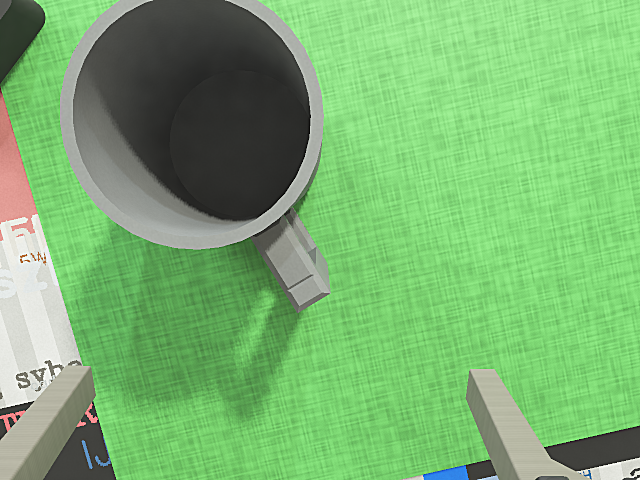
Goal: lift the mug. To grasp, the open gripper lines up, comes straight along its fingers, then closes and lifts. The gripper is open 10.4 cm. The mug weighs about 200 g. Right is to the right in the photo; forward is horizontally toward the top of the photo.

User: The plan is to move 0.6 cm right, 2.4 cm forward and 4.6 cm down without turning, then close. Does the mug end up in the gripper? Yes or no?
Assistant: Yes
